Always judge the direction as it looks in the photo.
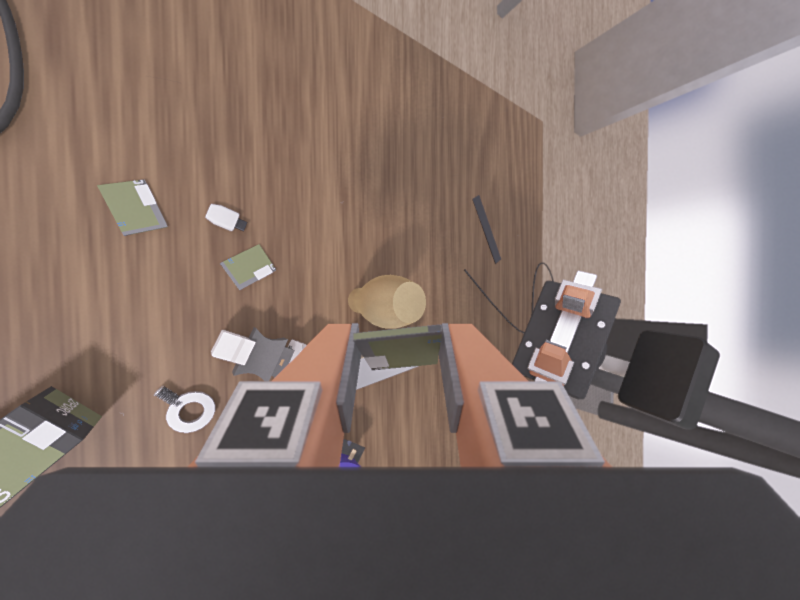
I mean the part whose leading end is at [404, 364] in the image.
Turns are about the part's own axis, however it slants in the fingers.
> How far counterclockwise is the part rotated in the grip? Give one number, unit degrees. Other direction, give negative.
4
